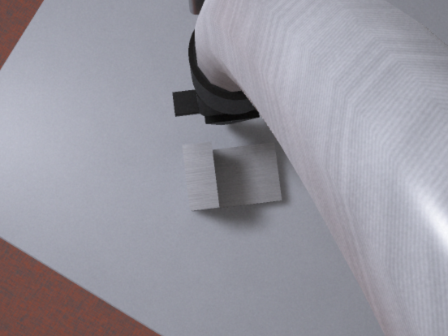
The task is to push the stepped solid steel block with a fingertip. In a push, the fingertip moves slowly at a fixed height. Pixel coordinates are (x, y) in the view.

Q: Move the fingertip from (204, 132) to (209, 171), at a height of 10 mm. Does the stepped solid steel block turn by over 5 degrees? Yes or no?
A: Yes
